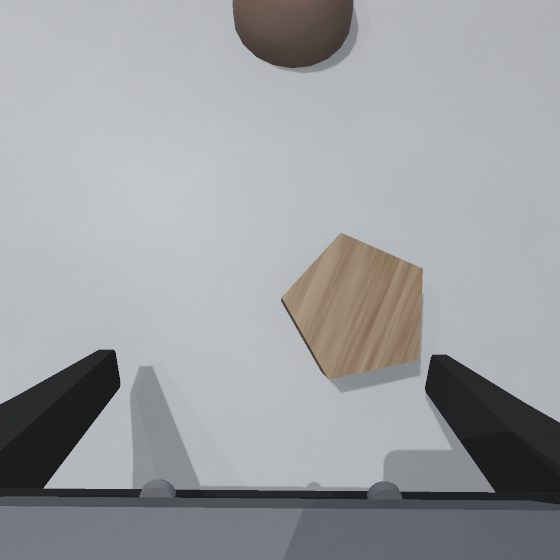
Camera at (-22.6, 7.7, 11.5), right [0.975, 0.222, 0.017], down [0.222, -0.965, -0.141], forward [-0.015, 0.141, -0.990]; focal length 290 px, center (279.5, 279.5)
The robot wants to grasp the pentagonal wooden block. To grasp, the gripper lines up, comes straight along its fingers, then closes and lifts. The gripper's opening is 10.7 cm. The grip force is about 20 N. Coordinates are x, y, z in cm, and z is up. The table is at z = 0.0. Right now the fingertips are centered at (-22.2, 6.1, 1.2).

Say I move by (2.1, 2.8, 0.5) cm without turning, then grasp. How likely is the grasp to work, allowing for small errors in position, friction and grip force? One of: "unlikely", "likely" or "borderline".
borderline
